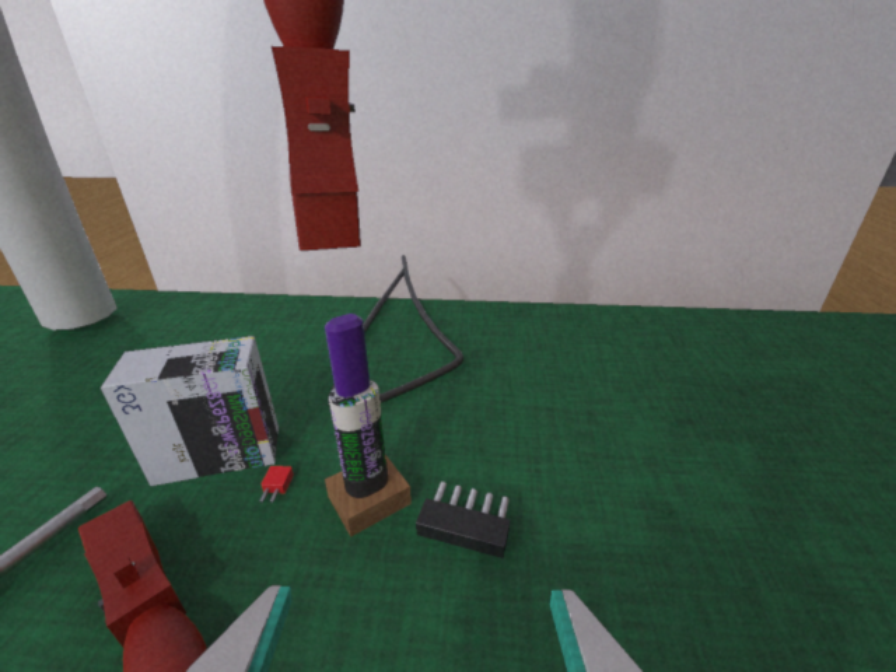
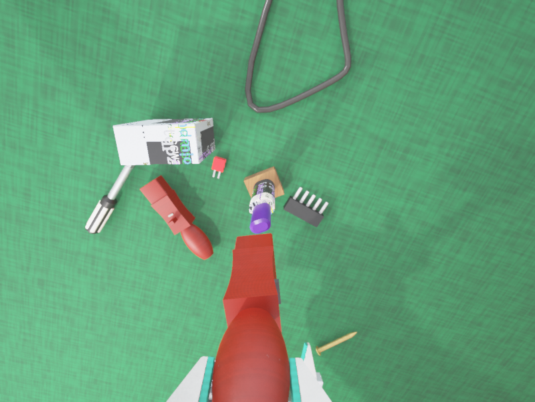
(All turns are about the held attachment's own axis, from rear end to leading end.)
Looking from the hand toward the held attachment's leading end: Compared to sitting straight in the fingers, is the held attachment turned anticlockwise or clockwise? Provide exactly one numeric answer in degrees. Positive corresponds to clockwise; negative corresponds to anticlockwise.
-8
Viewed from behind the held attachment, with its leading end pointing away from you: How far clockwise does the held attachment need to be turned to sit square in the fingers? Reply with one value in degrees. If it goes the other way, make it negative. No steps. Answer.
8
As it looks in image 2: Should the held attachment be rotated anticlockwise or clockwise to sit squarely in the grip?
Clockwise
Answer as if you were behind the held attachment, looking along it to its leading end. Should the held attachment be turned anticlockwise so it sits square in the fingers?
No
